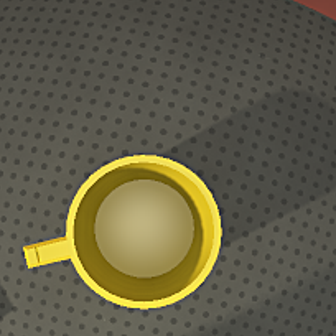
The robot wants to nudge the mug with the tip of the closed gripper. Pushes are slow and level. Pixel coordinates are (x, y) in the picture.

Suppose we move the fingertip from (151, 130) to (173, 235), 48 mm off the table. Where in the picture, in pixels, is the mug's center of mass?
(134, 231)

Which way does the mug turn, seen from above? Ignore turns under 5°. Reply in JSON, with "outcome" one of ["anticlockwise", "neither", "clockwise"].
{"outcome": "clockwise"}
